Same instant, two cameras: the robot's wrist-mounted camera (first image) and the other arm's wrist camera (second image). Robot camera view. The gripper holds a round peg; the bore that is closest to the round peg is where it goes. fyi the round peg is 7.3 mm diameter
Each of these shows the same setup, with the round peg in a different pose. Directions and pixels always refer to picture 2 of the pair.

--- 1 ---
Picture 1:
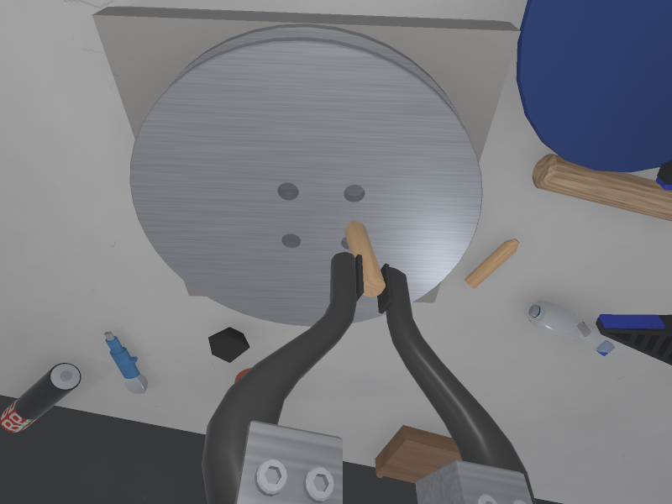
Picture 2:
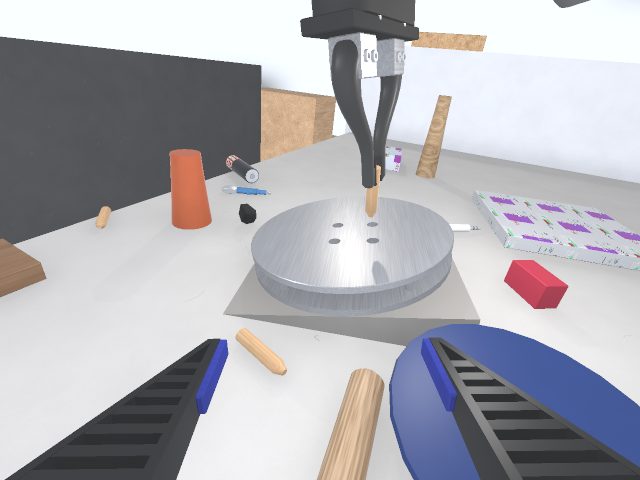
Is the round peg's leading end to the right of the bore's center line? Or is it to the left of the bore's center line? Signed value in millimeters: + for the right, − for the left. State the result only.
-1.1

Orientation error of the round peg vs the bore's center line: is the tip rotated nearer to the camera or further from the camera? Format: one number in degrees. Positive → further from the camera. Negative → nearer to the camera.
9

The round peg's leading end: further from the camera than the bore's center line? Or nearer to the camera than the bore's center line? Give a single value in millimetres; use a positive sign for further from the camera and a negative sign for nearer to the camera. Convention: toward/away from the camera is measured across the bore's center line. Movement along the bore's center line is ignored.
0.8

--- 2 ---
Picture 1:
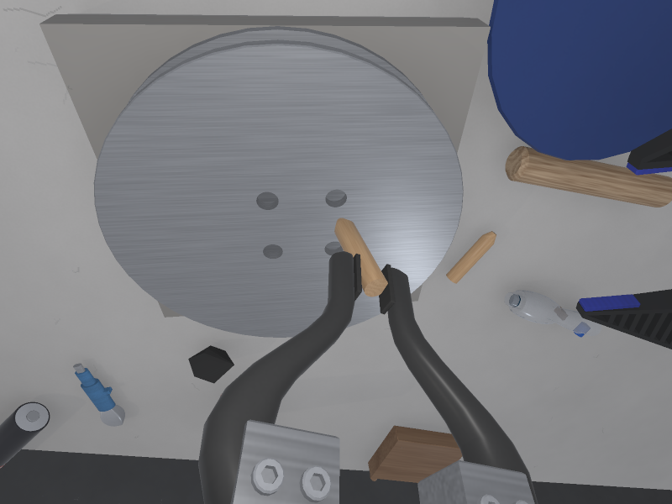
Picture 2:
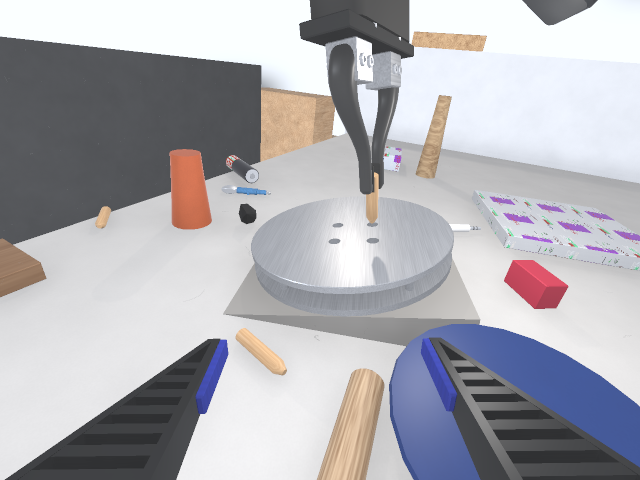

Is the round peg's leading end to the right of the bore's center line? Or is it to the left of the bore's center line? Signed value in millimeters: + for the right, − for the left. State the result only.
-0.2

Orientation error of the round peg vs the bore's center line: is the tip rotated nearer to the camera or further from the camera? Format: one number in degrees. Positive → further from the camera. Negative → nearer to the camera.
12

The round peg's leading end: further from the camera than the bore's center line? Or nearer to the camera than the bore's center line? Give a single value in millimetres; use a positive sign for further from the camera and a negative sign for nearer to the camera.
-0.1

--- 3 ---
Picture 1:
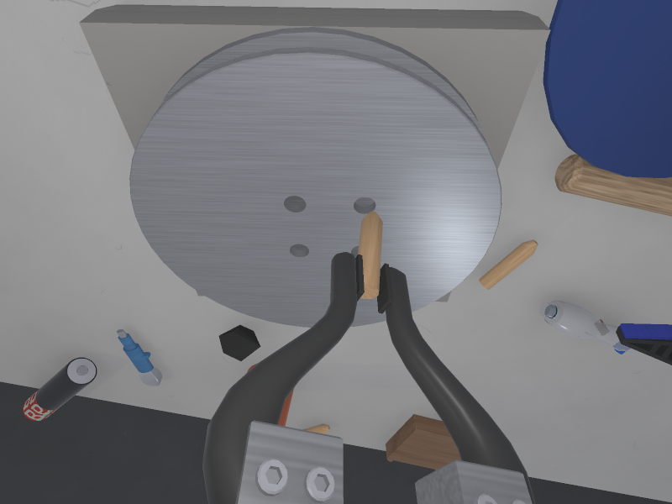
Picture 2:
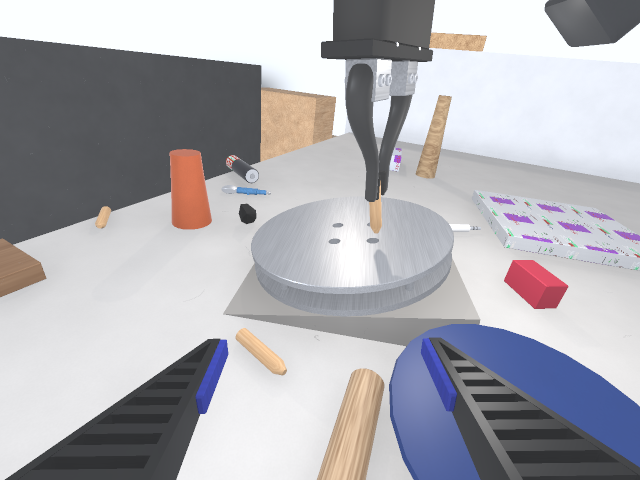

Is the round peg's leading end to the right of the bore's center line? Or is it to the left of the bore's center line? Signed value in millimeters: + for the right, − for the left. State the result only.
2.3

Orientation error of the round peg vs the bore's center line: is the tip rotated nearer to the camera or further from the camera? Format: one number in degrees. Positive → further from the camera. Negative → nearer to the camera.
-5

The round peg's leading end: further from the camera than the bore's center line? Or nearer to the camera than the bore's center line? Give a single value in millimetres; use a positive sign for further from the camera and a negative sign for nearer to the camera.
-2.5

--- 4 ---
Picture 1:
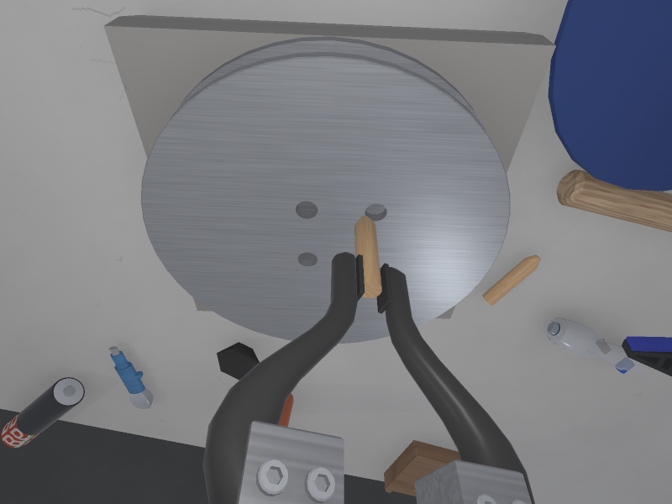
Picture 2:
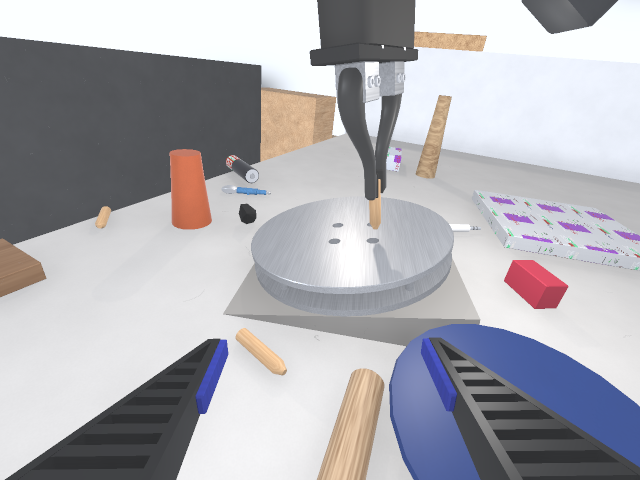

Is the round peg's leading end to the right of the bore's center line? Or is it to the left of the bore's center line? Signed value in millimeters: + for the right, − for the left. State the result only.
1.9

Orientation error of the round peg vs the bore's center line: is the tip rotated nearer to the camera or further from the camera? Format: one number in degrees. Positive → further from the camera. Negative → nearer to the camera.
0

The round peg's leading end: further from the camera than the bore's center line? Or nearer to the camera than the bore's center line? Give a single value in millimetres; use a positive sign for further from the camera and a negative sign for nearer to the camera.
4.6

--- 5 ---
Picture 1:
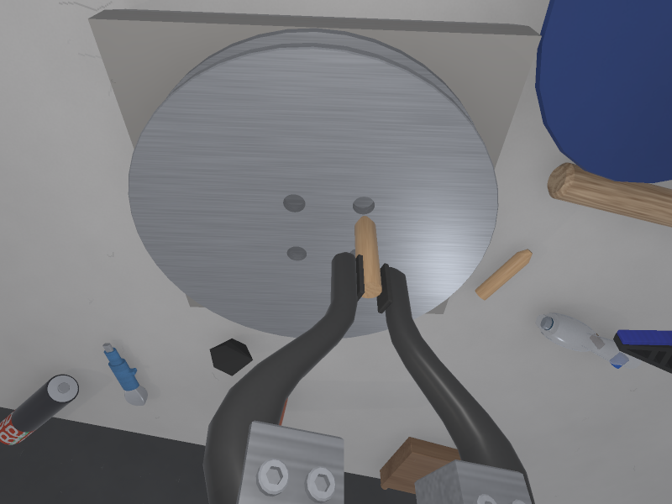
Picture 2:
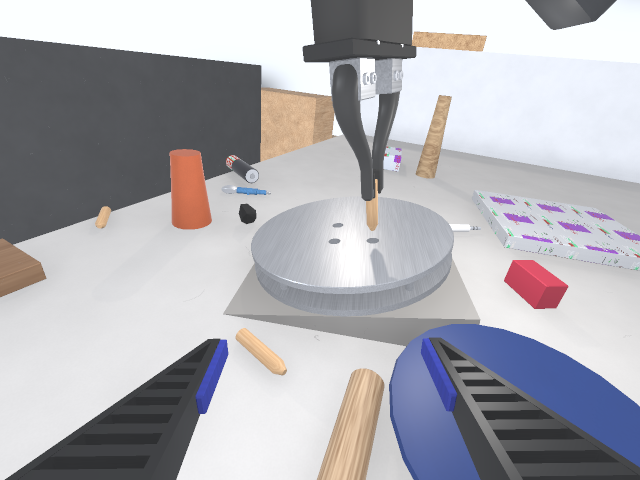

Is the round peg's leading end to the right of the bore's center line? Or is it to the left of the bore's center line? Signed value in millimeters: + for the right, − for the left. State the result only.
0.0

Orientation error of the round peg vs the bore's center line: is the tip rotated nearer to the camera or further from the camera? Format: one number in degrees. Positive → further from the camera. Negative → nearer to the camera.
0

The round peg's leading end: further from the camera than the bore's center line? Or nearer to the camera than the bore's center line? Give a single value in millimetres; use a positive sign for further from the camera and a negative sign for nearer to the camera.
0.0

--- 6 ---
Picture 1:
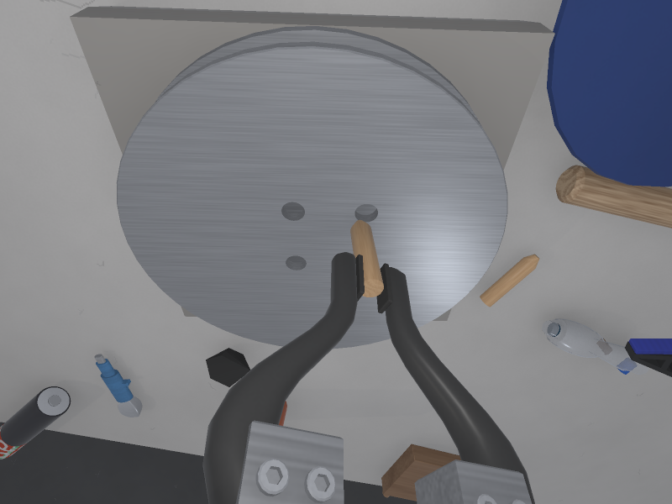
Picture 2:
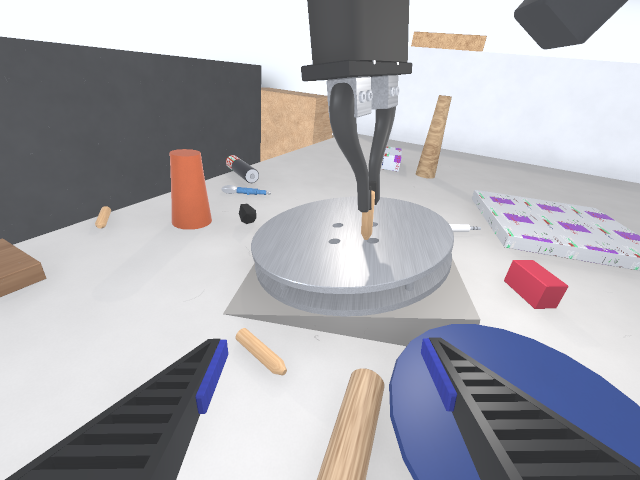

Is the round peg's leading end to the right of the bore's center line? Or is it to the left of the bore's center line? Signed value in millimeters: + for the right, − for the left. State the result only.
-4.3

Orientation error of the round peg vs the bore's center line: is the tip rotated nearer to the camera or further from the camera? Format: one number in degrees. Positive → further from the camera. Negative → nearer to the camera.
3

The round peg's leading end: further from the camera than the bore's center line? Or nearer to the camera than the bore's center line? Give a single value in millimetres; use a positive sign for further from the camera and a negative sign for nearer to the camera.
2.1
